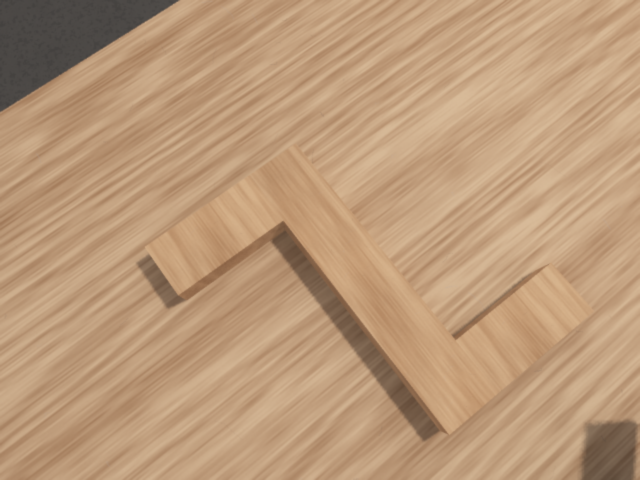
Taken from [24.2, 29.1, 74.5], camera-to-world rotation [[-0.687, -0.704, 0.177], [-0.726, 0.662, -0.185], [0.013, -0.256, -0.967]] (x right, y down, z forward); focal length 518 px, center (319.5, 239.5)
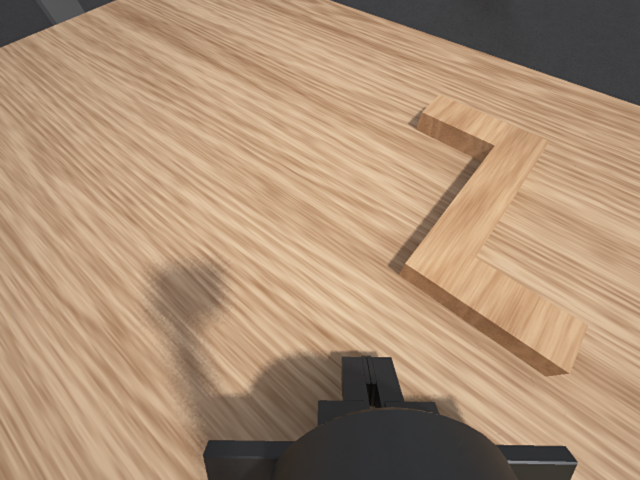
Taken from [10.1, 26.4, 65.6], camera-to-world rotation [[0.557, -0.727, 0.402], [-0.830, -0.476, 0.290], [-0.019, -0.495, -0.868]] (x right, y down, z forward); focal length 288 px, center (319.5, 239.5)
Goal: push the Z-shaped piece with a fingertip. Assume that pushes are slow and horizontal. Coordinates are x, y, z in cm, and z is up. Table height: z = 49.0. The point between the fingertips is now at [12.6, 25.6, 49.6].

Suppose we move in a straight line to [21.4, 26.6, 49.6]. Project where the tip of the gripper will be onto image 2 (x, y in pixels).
[419, 234]

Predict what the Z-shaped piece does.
It slides, and turns clockwise by about 5° (seen from above).
